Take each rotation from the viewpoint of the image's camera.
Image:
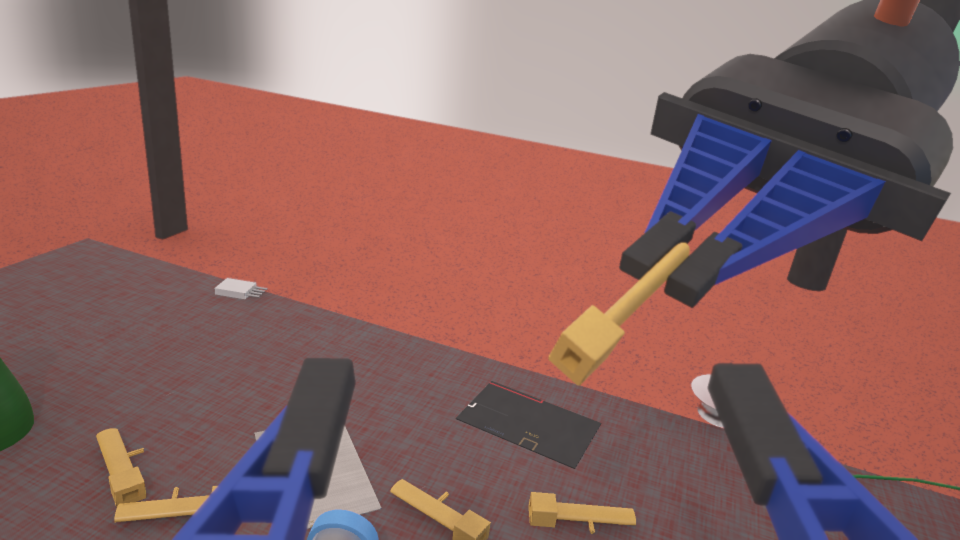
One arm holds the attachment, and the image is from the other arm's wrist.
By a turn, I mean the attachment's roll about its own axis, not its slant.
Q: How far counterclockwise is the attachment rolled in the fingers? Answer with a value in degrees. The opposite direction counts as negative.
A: -15
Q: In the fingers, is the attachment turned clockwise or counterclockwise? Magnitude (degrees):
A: Clockwise, 15°
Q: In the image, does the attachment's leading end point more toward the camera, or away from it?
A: Toward
